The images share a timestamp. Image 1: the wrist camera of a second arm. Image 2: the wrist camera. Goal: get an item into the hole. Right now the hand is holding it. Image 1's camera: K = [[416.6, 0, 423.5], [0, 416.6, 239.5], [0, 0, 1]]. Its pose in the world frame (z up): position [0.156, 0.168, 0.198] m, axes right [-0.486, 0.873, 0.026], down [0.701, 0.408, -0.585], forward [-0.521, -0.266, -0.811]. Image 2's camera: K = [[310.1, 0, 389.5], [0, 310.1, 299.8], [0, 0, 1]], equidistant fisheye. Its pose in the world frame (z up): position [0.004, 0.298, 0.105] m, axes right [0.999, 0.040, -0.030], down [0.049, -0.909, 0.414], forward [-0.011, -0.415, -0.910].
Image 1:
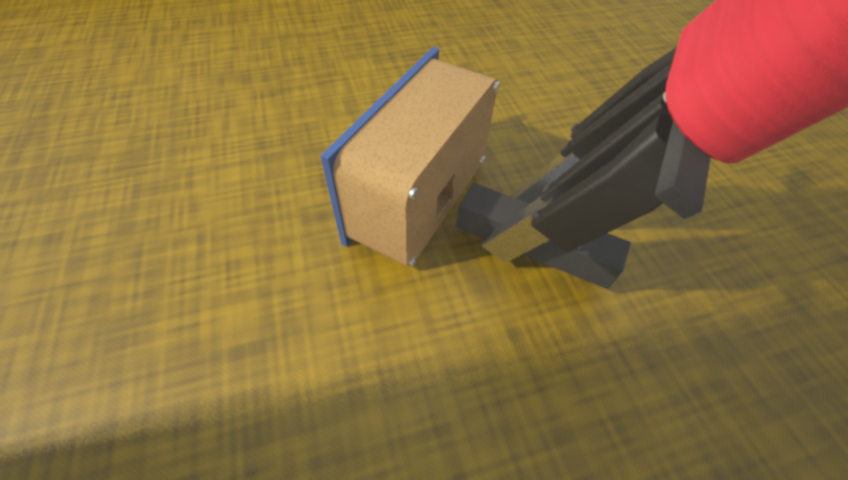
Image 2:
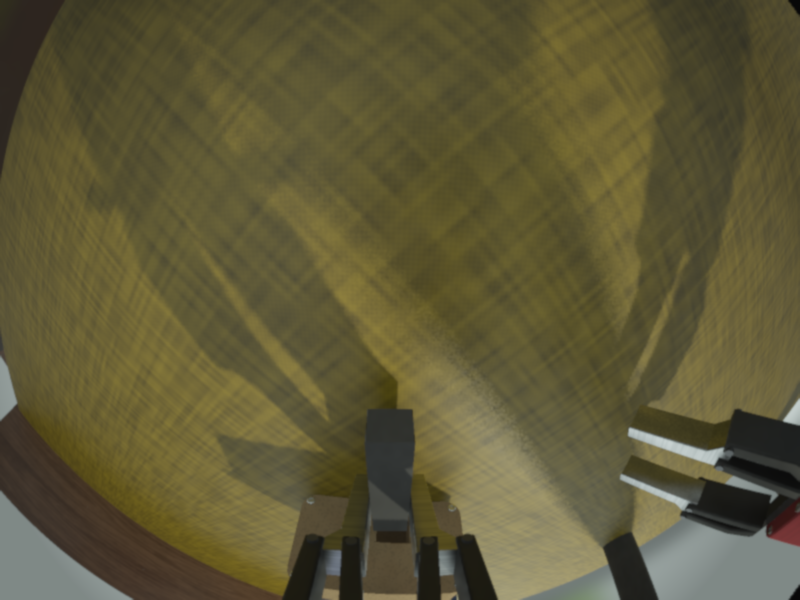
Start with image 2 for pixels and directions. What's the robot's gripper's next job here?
Tilt the item's tail end 2° right, pivoting on its tip. Shift the item 2.6 mm right and 2.5 mm closer to the camera. Then slide it straight in.
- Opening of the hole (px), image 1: [445, 197]
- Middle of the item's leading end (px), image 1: [464, 204]
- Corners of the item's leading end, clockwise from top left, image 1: [472, 183], [468, 204], [456, 226], [458, 205]
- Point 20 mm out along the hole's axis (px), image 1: [477, 211]
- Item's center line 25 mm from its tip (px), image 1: [505, 221]
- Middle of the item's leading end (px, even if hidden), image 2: [390, 517]
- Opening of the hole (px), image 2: [393, 528]
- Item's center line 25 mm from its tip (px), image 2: [390, 498]
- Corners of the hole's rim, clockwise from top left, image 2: [377, 514], [409, 515], [409, 542], [375, 541]
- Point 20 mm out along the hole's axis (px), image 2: [394, 515]
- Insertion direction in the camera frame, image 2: [-0.04, 0.91, 0.41]
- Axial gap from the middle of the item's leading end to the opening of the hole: 10.8 mm
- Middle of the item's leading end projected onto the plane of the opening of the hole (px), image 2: [389, 524]
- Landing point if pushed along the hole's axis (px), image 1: [447, 197]
